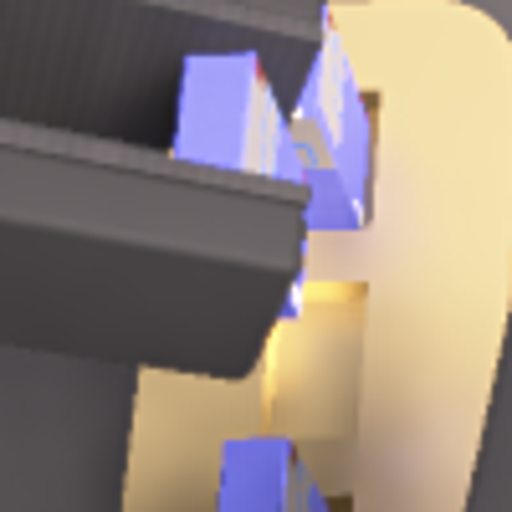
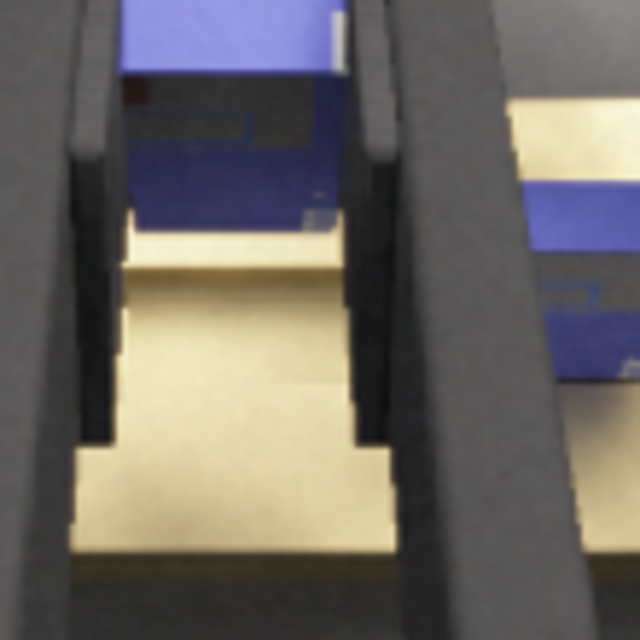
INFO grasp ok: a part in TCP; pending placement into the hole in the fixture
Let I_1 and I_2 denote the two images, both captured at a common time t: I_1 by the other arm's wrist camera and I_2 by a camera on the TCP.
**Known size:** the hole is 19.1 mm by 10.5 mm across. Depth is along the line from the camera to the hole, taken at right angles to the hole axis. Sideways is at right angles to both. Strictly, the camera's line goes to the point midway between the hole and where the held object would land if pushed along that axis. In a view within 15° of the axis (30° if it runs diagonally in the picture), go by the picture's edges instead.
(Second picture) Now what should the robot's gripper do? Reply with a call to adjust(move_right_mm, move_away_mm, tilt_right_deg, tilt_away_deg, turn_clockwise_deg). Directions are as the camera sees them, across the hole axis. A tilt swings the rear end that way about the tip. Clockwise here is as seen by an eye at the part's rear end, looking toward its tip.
adjust(0.7, -0.6, 0, 0, 0)

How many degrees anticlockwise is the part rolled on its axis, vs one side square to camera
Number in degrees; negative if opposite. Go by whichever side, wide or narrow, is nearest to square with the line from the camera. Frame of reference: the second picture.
-0.1

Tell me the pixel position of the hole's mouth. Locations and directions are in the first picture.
[314, 358]

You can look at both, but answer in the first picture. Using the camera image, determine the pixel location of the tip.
[275, 256]

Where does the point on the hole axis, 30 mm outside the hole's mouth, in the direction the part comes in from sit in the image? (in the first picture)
[245, 212]

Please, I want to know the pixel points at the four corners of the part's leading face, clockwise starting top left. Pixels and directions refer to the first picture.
[250, 194], [312, 191], [300, 320], [236, 323]

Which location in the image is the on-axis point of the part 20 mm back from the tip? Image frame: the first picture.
[221, 143]

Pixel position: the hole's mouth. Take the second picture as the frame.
[242, 324]

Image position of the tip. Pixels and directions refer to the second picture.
[234, 198]

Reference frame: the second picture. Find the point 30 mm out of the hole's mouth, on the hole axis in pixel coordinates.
[243, 144]

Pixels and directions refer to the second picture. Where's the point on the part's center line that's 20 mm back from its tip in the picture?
[234, 58]

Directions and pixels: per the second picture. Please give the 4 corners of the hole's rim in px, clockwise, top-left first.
[126, 266], [358, 266], [361, 384], [123, 384]

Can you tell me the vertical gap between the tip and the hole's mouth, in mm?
20.7 mm

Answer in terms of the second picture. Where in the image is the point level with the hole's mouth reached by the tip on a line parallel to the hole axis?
[234, 317]

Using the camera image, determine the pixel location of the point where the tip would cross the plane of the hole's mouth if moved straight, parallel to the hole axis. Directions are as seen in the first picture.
[320, 353]
